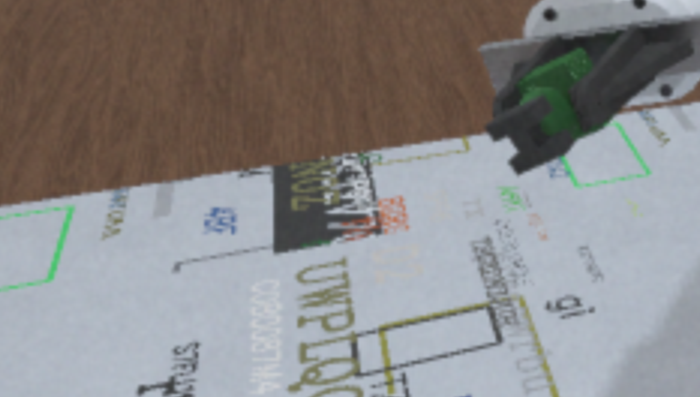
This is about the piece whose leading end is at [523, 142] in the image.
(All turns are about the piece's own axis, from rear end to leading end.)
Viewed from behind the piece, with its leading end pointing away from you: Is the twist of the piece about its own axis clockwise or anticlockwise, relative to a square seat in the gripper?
Clockwise

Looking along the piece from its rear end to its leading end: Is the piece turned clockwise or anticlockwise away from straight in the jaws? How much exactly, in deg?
15 degrees clockwise

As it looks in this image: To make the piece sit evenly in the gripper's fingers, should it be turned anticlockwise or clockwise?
Clockwise
